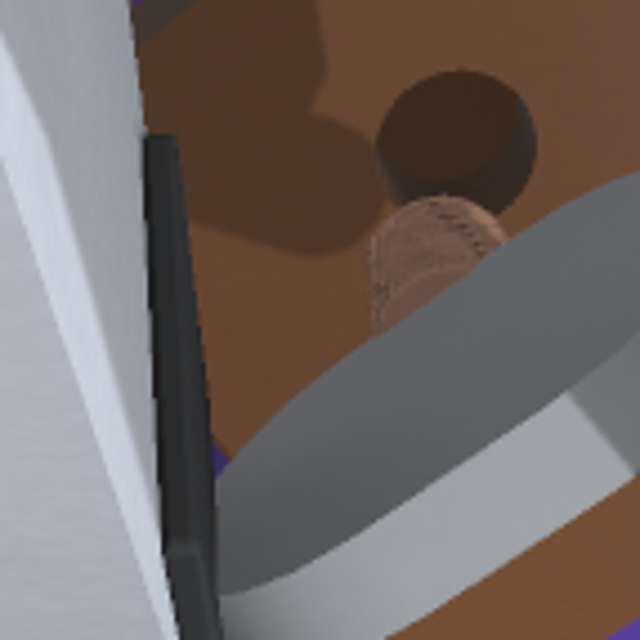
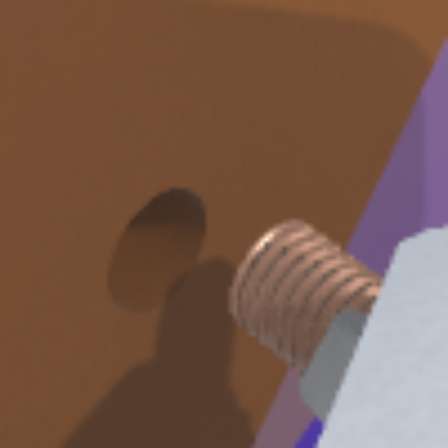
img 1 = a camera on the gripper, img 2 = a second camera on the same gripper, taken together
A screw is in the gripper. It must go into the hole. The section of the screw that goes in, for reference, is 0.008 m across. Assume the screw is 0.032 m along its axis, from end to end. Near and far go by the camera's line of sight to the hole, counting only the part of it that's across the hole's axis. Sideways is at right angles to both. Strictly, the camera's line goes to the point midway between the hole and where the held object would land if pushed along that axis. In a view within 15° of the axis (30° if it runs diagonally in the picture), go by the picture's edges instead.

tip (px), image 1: (439,265)
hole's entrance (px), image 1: (456,151)
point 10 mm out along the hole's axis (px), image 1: (476,213)
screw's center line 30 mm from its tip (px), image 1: (482,494)
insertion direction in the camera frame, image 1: [-0.01, -0.53, 0.84]
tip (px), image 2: (270,271)
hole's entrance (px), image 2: (158,251)
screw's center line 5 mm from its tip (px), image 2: (319,308)
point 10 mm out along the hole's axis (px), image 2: (257,315)
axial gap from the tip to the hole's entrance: 6.9 mm
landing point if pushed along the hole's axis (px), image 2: (203,229)
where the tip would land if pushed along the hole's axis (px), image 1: (427,220)
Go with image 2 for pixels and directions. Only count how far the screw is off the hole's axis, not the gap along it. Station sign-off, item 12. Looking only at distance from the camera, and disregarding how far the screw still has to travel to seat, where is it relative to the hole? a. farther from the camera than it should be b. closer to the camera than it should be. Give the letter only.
a
